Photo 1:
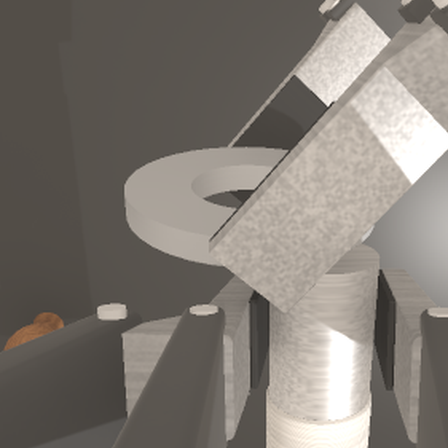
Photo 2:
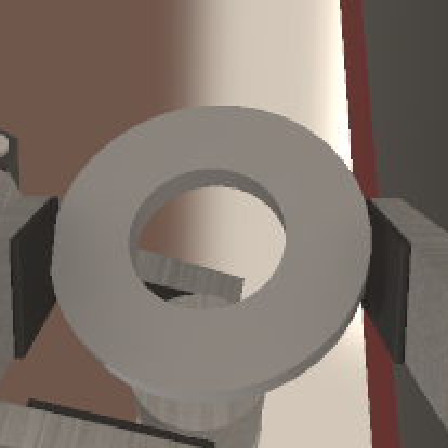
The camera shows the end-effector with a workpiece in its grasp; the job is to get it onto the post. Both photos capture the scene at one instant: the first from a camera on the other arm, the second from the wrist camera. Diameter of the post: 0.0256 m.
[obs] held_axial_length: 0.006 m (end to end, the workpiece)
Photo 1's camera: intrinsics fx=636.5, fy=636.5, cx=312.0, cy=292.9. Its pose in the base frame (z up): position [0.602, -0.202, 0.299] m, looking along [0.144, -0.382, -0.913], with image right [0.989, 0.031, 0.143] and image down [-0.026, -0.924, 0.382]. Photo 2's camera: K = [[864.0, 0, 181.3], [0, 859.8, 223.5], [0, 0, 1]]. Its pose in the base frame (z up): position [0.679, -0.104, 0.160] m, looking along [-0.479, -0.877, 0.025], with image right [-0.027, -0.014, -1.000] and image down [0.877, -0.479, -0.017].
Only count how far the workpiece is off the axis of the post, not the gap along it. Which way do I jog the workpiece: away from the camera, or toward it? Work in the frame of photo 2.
toward
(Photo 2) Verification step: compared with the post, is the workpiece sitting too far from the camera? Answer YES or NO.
YES
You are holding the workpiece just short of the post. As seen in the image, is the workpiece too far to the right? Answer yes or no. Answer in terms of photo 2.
Yes
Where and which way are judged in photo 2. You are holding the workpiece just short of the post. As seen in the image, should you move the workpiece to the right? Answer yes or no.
No
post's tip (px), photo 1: (324, 254)
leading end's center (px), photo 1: (252, 211)
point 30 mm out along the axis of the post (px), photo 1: (330, 122)
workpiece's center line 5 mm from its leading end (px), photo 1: (253, 190)
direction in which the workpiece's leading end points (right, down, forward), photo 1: [-0.06, 0.86, 0.50]
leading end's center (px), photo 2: (210, 252)
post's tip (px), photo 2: (198, 359)
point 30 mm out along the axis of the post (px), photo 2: (197, 290)
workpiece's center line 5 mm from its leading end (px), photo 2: (207, 239)
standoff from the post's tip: 9.9 mm
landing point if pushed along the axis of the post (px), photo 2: (210, 275)
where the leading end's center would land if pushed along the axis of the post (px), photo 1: (253, 252)
